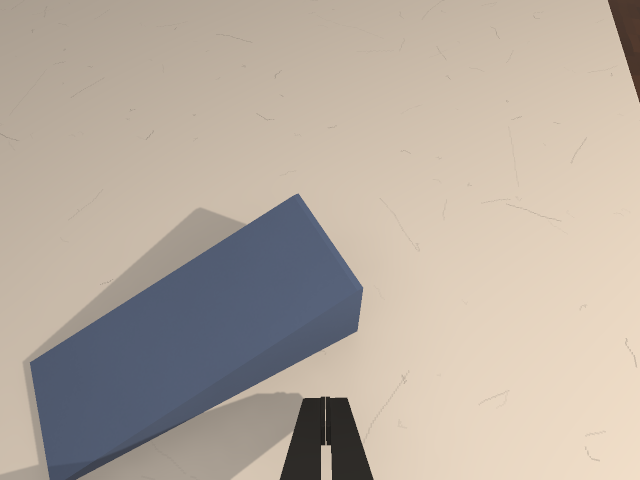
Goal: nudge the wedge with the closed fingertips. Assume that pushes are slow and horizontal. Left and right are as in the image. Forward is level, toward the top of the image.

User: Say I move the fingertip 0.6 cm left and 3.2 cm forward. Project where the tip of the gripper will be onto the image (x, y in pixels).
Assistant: (307, 307)

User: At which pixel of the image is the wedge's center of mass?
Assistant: (231, 316)

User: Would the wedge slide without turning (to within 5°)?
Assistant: No.
